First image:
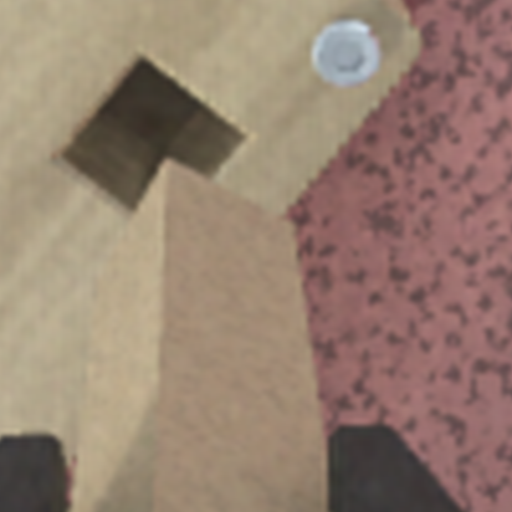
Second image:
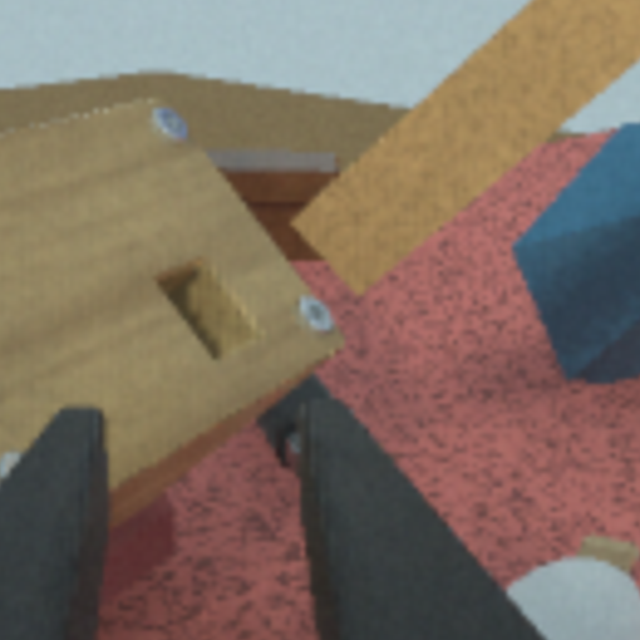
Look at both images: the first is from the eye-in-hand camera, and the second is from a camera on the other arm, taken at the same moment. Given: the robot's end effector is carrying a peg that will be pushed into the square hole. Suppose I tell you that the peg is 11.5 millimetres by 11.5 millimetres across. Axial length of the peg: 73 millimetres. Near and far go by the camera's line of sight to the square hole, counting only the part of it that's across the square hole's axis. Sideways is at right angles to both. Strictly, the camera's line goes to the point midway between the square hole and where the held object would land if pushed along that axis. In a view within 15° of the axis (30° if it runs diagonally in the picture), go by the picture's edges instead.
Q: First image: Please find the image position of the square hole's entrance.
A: [153, 148]

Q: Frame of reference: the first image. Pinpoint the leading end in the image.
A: [195, 250]

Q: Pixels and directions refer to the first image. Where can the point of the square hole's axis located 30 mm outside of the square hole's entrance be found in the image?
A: [154, 254]

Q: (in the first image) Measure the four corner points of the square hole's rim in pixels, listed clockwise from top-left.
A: [142, 56], [247, 138], [163, 238], [58, 158]

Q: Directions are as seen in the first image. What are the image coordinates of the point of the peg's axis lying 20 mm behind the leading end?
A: [196, 340]

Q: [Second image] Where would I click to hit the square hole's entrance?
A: [210, 306]

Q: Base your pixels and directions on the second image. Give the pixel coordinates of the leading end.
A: [340, 241]

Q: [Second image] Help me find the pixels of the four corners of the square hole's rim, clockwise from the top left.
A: [157, 279], [206, 258], [261, 332], [215, 357]

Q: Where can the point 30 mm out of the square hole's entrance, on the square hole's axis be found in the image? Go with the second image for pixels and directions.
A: [377, 159]

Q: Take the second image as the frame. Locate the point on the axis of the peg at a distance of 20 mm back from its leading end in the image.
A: [462, 135]

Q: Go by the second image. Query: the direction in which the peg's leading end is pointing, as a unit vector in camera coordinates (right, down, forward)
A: [-0.61, 0.56, 0.56]

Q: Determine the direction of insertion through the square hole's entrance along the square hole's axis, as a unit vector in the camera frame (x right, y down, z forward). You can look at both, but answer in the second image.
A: [-0.63, 0.56, 0.54]

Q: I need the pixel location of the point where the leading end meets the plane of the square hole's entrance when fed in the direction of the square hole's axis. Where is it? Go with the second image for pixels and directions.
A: [231, 335]

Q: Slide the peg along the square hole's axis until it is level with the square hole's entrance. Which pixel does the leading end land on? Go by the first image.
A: [190, 180]

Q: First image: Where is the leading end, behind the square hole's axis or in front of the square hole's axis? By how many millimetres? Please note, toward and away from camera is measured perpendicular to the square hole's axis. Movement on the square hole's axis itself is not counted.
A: 3.1 mm behind

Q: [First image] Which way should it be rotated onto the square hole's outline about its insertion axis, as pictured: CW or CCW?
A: CW

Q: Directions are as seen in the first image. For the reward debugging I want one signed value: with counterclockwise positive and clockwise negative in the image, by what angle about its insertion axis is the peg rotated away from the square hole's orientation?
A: 10°

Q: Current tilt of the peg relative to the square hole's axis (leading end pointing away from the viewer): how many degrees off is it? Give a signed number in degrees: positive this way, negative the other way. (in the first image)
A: -1

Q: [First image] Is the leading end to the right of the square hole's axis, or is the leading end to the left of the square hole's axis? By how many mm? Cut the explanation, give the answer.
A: 3.2 mm right

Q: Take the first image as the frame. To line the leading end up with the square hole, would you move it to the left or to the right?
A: left

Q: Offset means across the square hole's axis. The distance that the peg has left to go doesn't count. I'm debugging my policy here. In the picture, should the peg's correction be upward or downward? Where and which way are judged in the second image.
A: Upward
